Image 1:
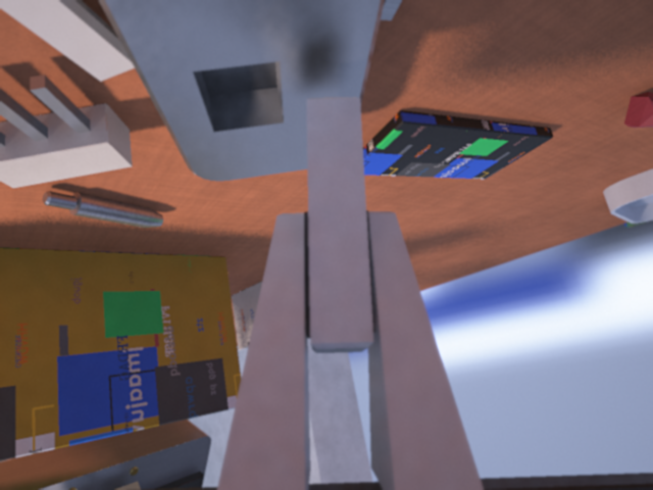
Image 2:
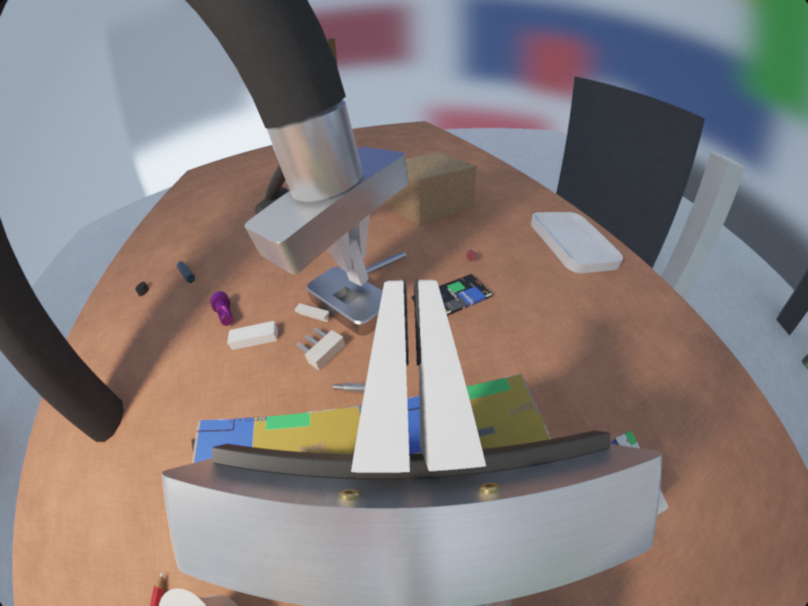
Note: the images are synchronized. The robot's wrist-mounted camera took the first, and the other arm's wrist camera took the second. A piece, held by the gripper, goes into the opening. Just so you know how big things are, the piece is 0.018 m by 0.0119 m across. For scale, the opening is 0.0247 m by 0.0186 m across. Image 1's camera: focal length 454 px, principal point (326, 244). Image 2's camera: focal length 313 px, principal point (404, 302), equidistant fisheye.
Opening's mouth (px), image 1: (243, 100)
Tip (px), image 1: (332, 117)
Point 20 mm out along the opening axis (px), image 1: (255, 175)
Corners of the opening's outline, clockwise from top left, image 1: (192, 71), (279, 61), (283, 122), (213, 132)
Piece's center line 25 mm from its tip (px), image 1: (335, 215)
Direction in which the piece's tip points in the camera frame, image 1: [-0.03, -0.96, 0.28]
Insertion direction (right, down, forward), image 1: [-0.18, -0.95, 0.27]
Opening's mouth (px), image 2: (346, 295)
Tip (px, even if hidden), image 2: (359, 280)
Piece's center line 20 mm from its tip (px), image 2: (354, 266)
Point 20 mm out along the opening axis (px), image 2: (342, 280)
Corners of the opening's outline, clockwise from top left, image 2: (332, 295), (344, 286), (360, 295), (347, 305)
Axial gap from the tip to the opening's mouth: 7.5 mm
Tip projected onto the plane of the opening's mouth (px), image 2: (360, 285)
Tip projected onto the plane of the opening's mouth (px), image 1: (326, 90)
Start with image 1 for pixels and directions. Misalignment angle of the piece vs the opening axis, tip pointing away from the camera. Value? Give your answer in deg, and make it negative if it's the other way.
0.9
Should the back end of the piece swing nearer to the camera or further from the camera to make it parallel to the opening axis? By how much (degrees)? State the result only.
Further, 0.9 degrees
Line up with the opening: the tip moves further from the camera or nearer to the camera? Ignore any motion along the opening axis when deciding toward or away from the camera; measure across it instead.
Nearer
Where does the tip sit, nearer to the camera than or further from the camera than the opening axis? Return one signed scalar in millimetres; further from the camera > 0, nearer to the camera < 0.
1.9
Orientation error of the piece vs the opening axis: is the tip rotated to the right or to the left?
Right
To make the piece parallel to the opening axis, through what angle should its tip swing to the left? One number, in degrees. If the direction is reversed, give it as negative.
8.9
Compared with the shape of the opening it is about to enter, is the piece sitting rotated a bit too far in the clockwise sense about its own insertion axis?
No
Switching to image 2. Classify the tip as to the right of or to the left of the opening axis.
Right
